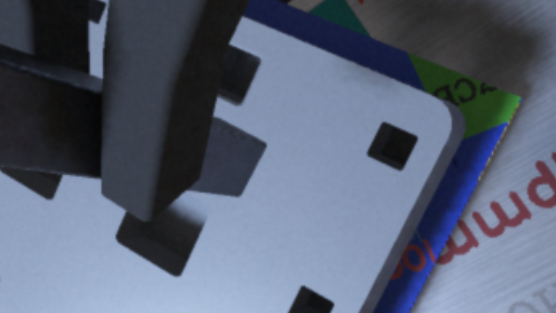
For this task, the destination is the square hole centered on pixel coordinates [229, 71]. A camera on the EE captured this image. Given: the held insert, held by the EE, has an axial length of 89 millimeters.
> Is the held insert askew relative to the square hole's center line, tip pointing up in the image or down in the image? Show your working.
Tip at (228, 157)
50 mm back along its center line: (107, 128)
If it were straight, that would be at (112, 161)
The difference has a component of 32.3 px up in the image
At about 6.55 px/mm, that's 32.3 / 6.55 = 4.9 mm
Its back end leans asin(4.9 / 50) = 6° that way, so its tip points down in the image
Answer: Down
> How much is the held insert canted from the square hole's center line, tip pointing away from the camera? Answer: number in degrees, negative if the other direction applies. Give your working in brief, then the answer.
Tip at (228, 157)
50 mm back along its center line: (107, 128)
If it were straight, that would be at (112, 161)
The difference has a component of 9.1 px farther from the camera
At about 5.79 px/mm, that's 9.1 / 5.79 = 1.6 mm
Its back end leans asin(1.6 / 50) = 2° that way, so its tip points closer to the camera
Answer: -2
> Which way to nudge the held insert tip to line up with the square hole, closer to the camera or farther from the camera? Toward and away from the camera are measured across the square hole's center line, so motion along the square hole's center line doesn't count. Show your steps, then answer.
Tip at (228, 157), square hole at (229, 71)
Gap along the axis ≈ 43.3 mm
Pushed straight in, it lands at (289, 154)
Its miss has a component of 69.1 px closer to the camera
Scale that way ≈ 3.8 px/mm
Offset = 69.1 / 3.8 = 18.2 mm
Answer: Farther
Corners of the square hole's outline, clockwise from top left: (217, 39), (261, 58), (240, 104), (197, 84)
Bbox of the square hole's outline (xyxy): [197, 39, 261, 104]
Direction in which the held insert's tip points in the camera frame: [0.51, 0.11, 0.86]
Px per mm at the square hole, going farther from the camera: 3.7
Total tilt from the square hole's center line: 6°
